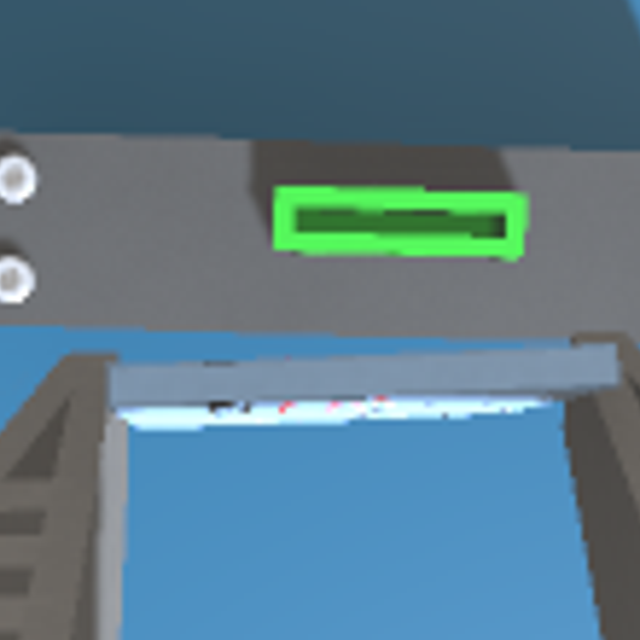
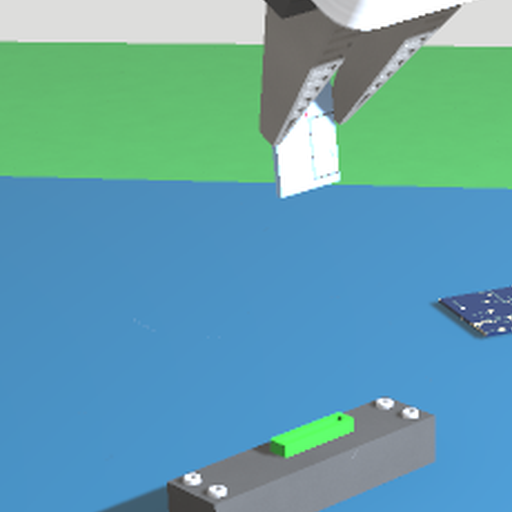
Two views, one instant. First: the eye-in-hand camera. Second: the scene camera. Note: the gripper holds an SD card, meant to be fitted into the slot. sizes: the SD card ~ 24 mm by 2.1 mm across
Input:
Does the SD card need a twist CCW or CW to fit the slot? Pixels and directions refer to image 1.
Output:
It needs a 4° twist CW.
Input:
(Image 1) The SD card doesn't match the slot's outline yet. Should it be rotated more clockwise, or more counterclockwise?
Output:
It should be rotated more clockwise.
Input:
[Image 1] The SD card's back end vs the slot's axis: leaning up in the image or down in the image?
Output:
Up
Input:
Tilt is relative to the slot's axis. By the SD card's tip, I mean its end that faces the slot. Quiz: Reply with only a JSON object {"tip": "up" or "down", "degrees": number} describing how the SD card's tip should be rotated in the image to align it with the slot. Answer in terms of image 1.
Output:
{"tip": "up", "degrees": 7}
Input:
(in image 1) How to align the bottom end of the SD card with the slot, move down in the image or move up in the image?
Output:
Up
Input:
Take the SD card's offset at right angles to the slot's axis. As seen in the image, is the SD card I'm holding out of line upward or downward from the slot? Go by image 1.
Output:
downward
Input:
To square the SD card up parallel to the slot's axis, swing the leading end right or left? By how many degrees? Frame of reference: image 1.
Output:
1° right
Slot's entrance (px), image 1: (400, 221)
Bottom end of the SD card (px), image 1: (324, 405)
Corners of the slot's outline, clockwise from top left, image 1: (293, 205), (507, 211), (506, 238), (292, 231)
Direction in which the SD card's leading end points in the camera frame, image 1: [-0.05, 0.16, 0.99]
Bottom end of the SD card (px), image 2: (308, 189)
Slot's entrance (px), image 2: (312, 428)
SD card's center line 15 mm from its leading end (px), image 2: (303, 137)
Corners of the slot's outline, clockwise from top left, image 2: (279, 438), (338, 415), (344, 418), (285, 441)
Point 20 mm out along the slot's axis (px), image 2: (310, 369)
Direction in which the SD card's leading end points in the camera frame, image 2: [0.10, 0.95, 0.30]
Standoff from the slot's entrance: 84.2 mm
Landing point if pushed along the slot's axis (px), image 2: (317, 453)
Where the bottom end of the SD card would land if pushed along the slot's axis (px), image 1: (296, 351)
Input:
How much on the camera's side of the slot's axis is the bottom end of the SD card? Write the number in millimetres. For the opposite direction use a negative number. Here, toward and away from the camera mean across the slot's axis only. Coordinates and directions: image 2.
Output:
+19.3
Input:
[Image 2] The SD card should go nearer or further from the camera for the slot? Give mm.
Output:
Further, 19.3 mm.
